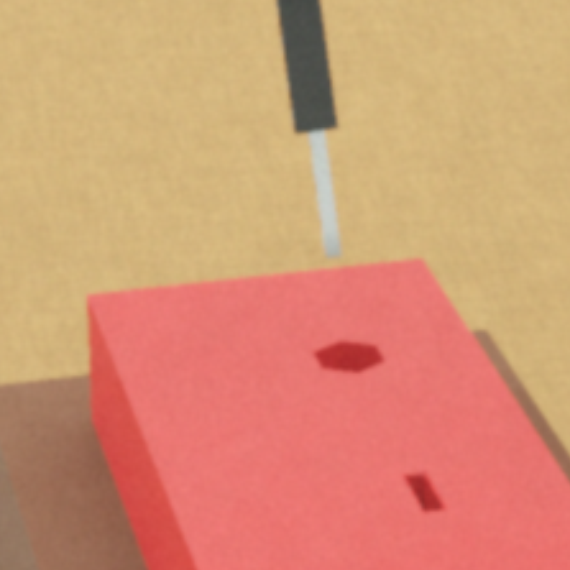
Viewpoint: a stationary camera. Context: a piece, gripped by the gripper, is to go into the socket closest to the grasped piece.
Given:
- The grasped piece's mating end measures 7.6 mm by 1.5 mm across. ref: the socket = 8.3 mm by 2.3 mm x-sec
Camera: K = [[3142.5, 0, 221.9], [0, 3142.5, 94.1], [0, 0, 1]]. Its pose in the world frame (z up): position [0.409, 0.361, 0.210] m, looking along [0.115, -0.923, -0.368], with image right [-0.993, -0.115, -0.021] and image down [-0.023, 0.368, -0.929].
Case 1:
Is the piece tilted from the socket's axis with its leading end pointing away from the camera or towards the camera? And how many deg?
Towards, 20 degrees

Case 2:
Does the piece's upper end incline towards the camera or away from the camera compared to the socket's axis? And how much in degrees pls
Away, 20 degrees

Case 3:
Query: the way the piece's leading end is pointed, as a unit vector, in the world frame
[-0.16, 0.33, -0.93]

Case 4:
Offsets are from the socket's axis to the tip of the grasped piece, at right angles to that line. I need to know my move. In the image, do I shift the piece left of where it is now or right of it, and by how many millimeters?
Right of it, 9 mm

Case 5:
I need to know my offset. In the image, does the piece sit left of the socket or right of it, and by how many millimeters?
Left of it, 9 mm

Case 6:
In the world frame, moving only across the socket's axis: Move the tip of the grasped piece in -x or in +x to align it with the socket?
-x

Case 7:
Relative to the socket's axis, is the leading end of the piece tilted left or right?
Right

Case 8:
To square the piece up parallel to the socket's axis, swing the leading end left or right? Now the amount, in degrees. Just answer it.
Left, 8 degrees

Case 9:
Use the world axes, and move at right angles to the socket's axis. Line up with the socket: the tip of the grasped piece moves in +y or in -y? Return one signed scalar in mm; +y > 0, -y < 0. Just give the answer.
-3

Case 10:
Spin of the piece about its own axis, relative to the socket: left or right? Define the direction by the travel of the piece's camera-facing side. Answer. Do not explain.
Left

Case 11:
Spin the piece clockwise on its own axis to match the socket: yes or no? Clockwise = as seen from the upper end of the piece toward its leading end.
No

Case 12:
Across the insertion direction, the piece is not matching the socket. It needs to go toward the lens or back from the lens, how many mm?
Back from the lens, 3 mm.

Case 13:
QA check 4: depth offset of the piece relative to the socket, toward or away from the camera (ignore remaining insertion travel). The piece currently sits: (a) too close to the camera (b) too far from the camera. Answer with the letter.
a
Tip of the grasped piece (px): x=333, y=254
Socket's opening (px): x=424, y=491
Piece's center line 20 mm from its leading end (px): x=306, y=59
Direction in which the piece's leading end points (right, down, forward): [0.14, 0.99, 0.02]
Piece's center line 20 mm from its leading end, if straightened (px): x=331, y=71
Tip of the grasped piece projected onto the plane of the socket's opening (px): x=335, y=502
